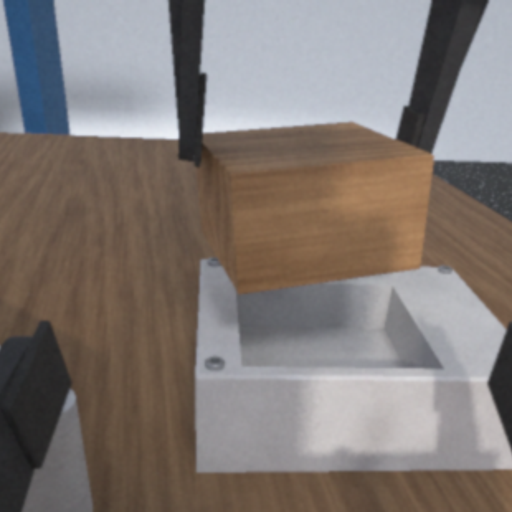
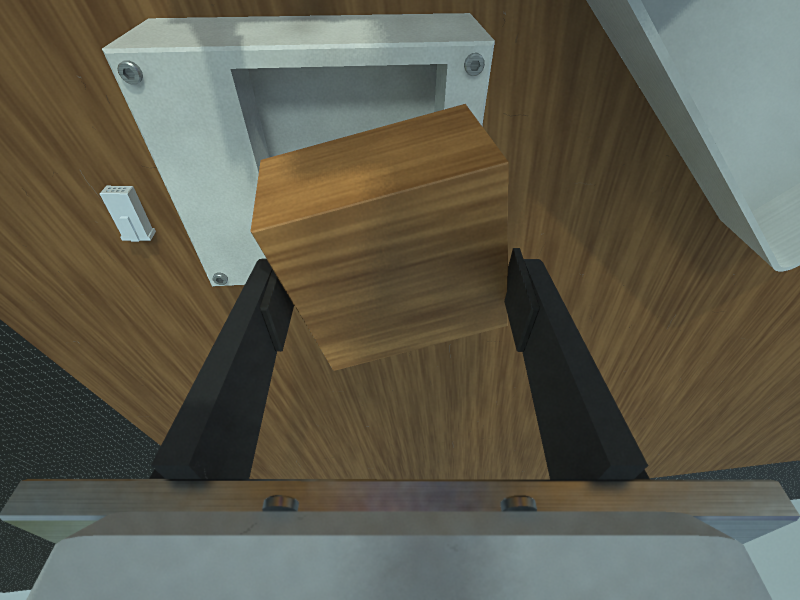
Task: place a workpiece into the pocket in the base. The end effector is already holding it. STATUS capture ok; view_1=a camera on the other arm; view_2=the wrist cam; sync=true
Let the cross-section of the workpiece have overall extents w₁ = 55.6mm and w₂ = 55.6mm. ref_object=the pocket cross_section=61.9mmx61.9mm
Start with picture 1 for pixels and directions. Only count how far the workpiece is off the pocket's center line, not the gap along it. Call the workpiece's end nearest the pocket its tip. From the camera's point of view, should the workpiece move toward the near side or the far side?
Toward the near side.

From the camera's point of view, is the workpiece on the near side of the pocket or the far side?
The far side.

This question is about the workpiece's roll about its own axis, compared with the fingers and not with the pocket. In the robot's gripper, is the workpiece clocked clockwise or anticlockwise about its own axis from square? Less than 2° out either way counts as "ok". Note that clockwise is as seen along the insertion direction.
anticlockwise

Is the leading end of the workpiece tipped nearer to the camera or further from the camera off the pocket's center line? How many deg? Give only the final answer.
further, 1°

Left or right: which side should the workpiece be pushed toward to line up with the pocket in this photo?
right

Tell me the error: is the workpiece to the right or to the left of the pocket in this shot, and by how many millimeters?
To the left, 11.5 millimeters

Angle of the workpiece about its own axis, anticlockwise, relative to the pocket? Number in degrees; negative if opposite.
11

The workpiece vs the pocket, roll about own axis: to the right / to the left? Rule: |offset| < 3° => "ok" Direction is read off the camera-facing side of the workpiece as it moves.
right

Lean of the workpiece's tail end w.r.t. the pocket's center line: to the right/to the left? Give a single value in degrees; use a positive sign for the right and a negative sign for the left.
-5

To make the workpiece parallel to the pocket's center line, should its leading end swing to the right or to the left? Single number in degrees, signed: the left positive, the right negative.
5
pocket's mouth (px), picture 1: (328, 320)
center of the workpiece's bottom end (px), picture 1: (301, 249)
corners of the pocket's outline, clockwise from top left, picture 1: (235, 280), (392, 285), (444, 368), (241, 366)
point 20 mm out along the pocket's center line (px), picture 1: (335, 264)
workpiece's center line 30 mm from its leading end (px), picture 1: (302, 151)
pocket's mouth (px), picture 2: (350, 167)
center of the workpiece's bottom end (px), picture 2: (385, 216)
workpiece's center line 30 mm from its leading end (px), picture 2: (401, 282)
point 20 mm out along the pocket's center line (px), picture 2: (349, 198)
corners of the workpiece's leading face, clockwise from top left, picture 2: (260, 159), (465, 103), (476, 258), (328, 298)
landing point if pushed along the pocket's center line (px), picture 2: (381, 179)
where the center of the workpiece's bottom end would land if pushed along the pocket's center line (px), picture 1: (295, 312)
